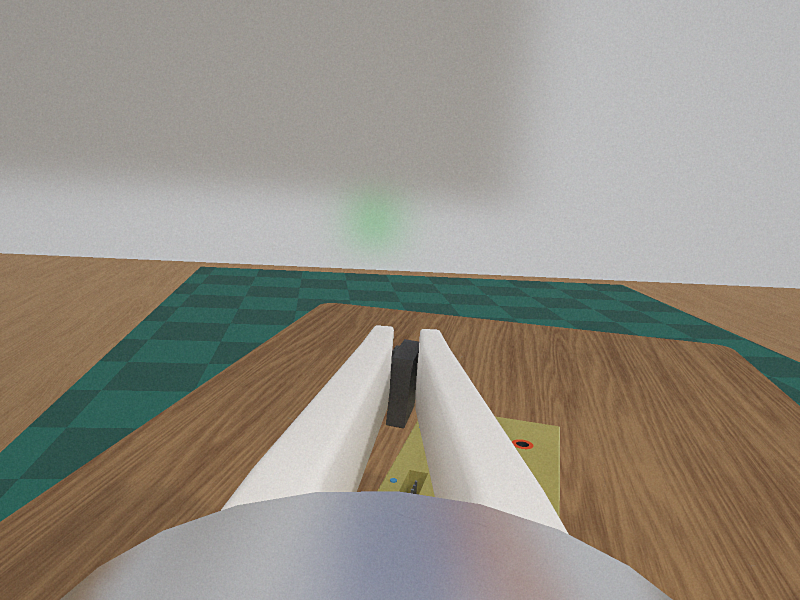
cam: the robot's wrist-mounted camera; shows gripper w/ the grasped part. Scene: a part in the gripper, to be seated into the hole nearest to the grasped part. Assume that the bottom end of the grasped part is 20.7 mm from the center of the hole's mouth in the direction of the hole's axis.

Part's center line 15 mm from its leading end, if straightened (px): (404, 363)
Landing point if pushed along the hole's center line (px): (395, 485)

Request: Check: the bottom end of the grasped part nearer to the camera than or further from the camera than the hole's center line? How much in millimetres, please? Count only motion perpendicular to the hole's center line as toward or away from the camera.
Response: Nearer, 1.0 mm

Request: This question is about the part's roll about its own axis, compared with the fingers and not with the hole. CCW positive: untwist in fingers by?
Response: +9°

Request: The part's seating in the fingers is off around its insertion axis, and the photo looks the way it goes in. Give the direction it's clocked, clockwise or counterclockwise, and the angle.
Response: clockwise, 9°
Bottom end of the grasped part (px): (400, 416)

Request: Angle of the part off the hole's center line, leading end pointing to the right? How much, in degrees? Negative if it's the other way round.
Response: -3

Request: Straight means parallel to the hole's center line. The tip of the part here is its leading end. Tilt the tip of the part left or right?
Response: Right
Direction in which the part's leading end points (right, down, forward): [-0.11, 0.97, 0.23]

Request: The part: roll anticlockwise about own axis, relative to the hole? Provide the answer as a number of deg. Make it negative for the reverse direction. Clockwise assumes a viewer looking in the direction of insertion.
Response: 3

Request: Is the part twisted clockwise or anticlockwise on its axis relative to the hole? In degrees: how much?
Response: Anticlockwise, 3 degrees
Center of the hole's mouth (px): (412, 484)
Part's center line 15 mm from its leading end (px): (406, 364)

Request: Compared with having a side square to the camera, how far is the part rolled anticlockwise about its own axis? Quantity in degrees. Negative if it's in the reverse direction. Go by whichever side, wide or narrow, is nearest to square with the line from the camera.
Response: -8
